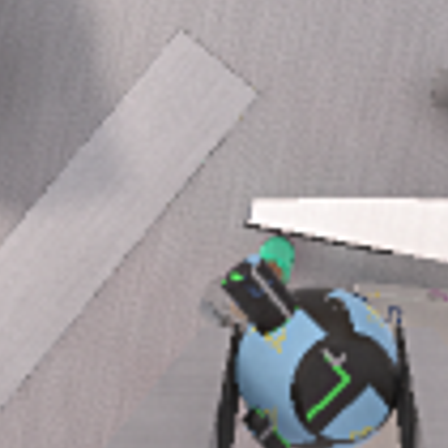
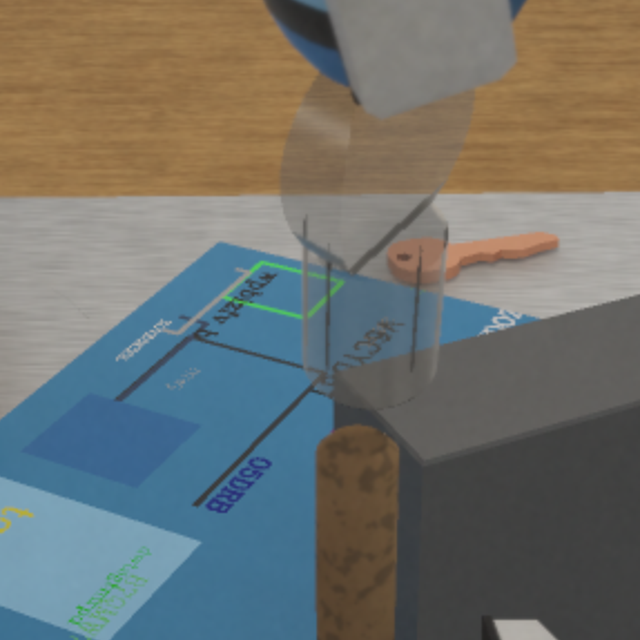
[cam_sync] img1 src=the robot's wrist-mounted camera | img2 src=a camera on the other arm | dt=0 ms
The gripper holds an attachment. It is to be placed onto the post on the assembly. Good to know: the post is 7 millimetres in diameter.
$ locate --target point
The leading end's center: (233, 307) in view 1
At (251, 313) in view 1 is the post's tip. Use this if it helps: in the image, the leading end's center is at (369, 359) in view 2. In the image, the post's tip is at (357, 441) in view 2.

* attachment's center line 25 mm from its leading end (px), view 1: (274, 337)
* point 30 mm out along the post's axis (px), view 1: (240, 339)
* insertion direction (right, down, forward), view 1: [-0.03, 0.05, 1.00]
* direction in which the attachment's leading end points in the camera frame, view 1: [-0.32, 0.00, 0.95]
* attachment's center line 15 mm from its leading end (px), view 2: (375, 230)
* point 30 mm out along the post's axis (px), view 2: (361, 109)
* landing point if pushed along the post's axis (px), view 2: (368, 422)
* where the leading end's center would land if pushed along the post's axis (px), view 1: (236, 303)

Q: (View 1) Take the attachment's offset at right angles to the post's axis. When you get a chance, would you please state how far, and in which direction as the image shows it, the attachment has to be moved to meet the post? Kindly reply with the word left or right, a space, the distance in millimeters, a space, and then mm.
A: right 2.6 mm

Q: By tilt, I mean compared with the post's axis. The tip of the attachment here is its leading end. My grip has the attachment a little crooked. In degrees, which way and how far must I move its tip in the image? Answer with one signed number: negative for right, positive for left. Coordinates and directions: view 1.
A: -17°

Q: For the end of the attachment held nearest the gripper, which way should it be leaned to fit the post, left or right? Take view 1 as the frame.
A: left

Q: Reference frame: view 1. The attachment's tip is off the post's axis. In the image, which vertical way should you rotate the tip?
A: Down

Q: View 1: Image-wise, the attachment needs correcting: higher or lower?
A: Lower

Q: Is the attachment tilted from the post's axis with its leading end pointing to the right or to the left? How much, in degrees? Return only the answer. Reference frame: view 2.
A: 1 degree left
